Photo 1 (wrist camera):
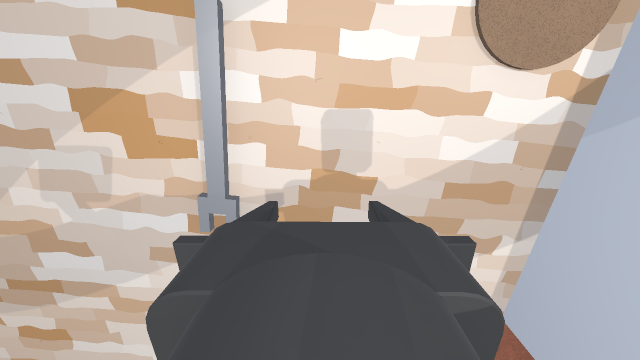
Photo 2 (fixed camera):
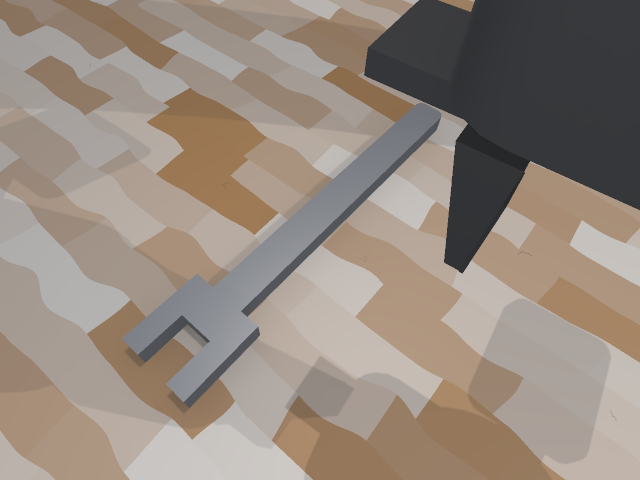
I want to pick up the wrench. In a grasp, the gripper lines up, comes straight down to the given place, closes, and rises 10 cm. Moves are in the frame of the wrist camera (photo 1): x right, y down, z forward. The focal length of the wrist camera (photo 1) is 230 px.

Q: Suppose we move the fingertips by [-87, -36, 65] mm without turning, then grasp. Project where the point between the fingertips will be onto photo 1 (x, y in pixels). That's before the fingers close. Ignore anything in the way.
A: [222, 157]

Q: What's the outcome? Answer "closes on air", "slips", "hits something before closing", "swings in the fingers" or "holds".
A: holds
